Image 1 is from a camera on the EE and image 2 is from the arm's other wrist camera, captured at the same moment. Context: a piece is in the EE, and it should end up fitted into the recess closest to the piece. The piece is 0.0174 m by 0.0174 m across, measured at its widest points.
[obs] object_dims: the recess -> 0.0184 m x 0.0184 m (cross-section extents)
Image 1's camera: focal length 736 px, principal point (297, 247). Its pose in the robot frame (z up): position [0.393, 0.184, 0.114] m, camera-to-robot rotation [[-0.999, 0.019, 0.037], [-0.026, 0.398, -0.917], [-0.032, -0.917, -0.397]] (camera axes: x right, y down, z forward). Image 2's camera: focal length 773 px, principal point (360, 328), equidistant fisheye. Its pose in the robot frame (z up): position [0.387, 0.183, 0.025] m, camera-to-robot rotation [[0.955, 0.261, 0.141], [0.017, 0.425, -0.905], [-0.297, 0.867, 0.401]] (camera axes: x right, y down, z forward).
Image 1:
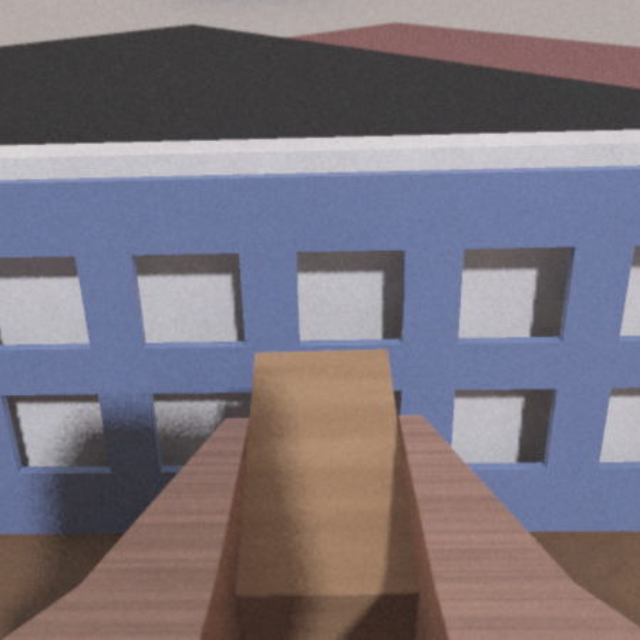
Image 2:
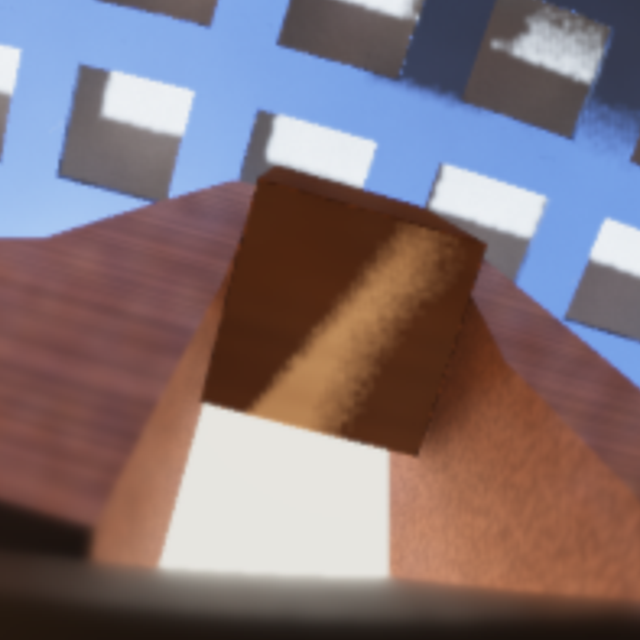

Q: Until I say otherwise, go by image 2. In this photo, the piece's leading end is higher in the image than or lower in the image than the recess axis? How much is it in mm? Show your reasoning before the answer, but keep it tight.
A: Leading end at (328, 257), recess at (300, 183)
Gap along the axis ≈ 28.7 mm
Pushed straight in, it lands at (332, 192)
Its miss has a component of 9.5 px toward the bottom of the picture
Scale that way ≈ 6.41 px/mm
Offset = 9.5 / 6.41 = 1.5 mm
Answer: lower, 1.5 mm

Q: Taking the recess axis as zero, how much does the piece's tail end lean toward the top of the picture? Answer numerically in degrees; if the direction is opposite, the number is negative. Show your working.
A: Leading end at (328, 257)
30 mm back along its center line: (339, 314)
If it were straight, that would be at (321, 385)
The difference has a component of 66.7 px toward the top of the picture
At about 11.32 px/mm, that's 66.7 / 11.32 = 5.9 mm
Its tail end leans asin(5.9 / 30) = 11° that way, so its leading end points toward the bottom of the picture
Answer: 11

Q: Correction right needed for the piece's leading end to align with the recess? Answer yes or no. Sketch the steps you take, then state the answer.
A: Leading end at (328, 257), recess at (300, 183)
Gap along the axis ≈ 28.7 mm
Pushed straight in, it lands at (332, 192)
Its miss has a component of 32.4 px right
Scale that way ≈ 6.65 px/mm
Offset = 32.4 / 6.65 = 4.9 mm
Answer: no

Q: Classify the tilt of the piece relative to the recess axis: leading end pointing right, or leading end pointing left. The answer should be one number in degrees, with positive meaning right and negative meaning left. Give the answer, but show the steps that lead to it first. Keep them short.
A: Leading end at (328, 257)
30 mm back along its center line: (339, 314)
If it were straight, that would be at (321, 385)
The difference has a component of 18.8 px right
At about 12.67 px/mm, that's 18.8 / 12.67 = 1.5 mm
Its tail end leans asin(1.5 / 30) = 3° that way, so its leading end points left
Answer: -3

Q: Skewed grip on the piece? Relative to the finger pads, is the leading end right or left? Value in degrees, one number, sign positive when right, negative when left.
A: 1
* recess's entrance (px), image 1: (351, 299)
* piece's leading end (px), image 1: (322, 396)
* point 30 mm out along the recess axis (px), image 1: (359, 401)
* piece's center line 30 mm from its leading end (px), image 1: (328, 607)
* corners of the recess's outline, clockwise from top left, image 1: (296, 252), (405, 249), (403, 344), (299, 346)
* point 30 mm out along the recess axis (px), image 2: (285, 249)
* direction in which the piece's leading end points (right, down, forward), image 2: [-0.07, -0.24, 0.97]
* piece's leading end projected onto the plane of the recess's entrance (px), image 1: (321, 300)
